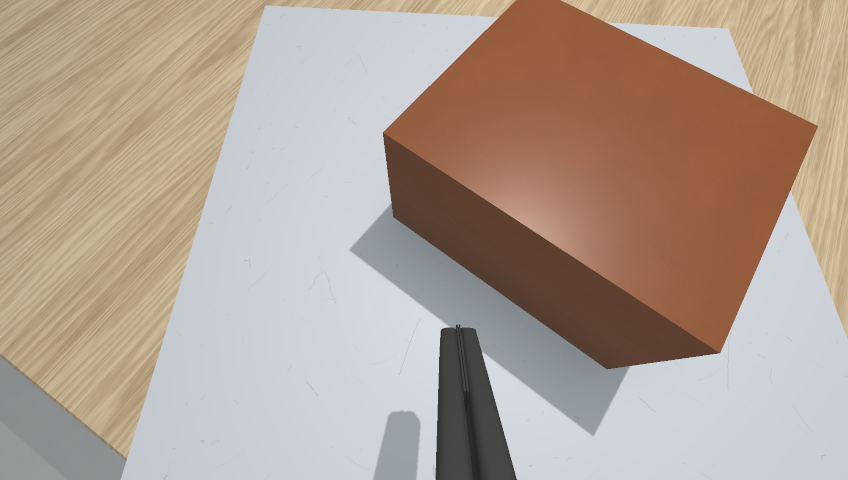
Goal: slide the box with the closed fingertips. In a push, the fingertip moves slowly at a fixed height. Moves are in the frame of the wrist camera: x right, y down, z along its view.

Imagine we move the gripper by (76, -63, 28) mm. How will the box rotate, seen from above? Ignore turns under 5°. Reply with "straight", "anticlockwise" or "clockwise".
anticlockwise
